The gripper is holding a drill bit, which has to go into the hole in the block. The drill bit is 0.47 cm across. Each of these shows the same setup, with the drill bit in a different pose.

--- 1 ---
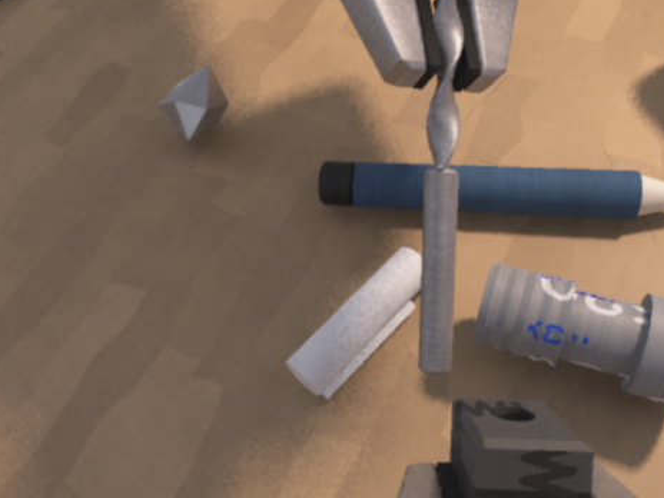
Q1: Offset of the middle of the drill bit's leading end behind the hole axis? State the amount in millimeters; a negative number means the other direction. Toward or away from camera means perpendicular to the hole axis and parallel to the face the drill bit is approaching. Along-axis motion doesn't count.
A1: 2.6

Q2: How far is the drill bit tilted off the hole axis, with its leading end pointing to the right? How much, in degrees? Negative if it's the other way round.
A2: 0
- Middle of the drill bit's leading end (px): [434, 370]
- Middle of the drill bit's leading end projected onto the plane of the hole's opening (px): [433, 399]
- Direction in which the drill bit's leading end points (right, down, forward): [-0.02, 1.00, 0.08]

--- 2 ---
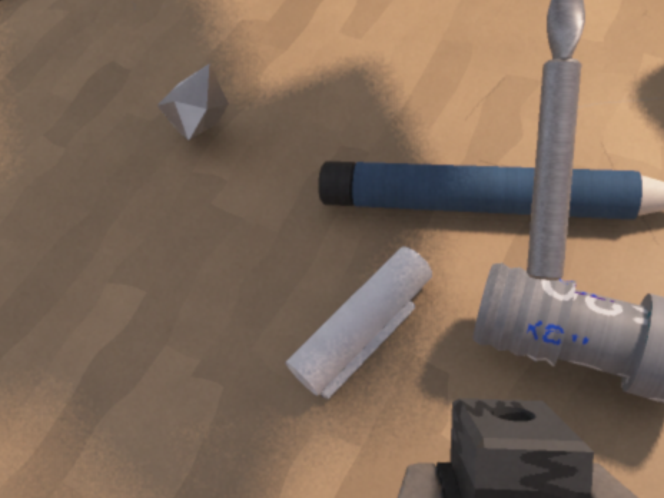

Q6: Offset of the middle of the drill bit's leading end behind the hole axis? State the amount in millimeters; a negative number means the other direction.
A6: 2.9

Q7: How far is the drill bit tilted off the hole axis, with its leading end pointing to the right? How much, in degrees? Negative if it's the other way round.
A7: -2
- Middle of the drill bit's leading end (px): [544, 277]
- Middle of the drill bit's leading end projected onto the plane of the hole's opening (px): [538, 410]
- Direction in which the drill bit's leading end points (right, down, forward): [-0.04, 0.99, 0.12]
